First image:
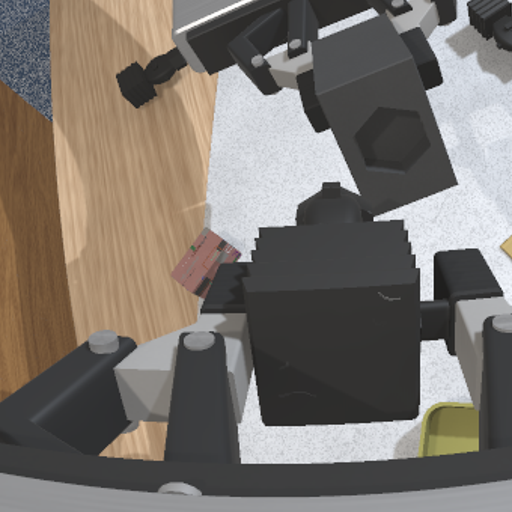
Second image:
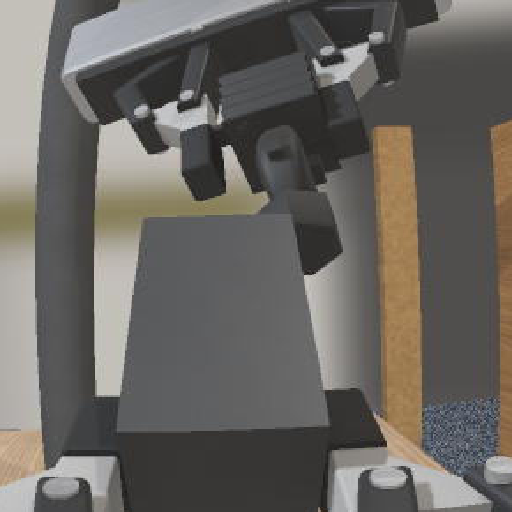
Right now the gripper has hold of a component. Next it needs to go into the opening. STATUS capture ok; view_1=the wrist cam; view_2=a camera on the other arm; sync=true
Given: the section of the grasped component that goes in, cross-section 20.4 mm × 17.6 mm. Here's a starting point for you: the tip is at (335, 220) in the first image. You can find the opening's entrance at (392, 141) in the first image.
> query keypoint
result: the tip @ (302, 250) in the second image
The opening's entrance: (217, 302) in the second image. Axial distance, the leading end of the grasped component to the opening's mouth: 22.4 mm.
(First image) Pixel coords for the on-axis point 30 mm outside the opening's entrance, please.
(411, 196)
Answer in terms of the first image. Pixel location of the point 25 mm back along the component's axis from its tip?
(335, 262)
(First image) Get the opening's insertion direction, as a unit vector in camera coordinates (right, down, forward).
[-0.05, -0.40, 0.92]
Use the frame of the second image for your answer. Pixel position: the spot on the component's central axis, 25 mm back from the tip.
(289, 179)
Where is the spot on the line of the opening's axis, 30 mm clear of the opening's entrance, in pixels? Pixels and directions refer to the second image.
(215, 222)
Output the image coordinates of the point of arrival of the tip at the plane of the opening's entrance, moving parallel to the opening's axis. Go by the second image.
(314, 312)
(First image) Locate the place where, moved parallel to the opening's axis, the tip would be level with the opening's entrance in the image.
(330, 177)
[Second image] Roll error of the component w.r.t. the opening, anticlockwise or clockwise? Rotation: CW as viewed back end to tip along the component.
clockwise
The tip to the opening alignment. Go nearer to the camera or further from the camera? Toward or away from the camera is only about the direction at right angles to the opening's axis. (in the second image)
nearer
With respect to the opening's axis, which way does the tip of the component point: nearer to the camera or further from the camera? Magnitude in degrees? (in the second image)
12 degrees further
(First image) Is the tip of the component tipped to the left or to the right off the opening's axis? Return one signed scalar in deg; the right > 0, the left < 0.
1
